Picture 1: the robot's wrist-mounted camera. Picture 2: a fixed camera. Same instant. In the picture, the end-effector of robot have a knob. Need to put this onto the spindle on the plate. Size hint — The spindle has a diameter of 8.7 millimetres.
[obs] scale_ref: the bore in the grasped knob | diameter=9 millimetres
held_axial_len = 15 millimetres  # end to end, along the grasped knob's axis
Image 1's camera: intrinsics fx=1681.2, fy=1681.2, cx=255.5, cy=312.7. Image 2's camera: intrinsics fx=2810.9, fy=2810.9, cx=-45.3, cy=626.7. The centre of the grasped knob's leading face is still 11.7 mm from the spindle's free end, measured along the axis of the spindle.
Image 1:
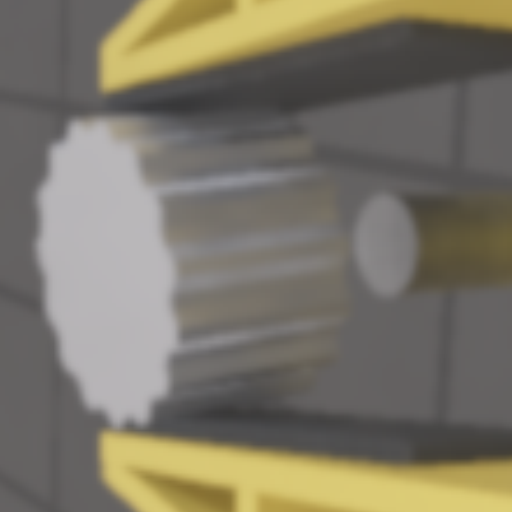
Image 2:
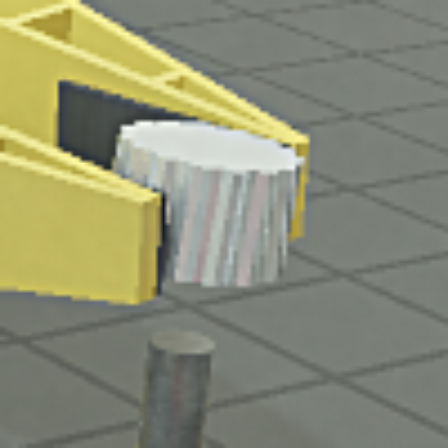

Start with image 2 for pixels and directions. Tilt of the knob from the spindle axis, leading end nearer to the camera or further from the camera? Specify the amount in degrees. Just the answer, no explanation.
3 degrees nearer
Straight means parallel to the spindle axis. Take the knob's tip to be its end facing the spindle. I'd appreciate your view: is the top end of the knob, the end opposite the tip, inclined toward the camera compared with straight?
No
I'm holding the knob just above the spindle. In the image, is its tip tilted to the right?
No
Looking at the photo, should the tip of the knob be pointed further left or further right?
It should be pointed further right.
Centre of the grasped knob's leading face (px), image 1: [268, 250]
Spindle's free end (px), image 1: [385, 245]
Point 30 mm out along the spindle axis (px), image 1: [63, 260]
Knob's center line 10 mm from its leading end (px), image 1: [160, 266]
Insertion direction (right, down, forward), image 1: [0.85, -0.06, 0.52]
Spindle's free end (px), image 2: [181, 341]
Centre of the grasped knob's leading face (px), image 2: [190, 257]
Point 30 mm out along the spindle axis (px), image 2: [206, 121]
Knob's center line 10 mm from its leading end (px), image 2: [204, 183]
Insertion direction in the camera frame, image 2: [-0.07, 0.89, 0.45]
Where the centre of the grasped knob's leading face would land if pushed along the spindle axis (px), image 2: [181, 342]
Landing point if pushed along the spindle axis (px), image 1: [385, 244]
